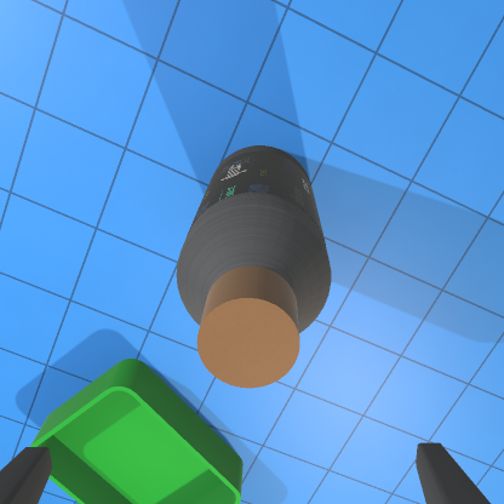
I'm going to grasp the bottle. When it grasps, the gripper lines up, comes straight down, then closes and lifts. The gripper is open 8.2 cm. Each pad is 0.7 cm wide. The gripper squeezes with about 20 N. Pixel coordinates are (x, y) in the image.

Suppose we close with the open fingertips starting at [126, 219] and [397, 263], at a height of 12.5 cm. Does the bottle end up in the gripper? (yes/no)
no
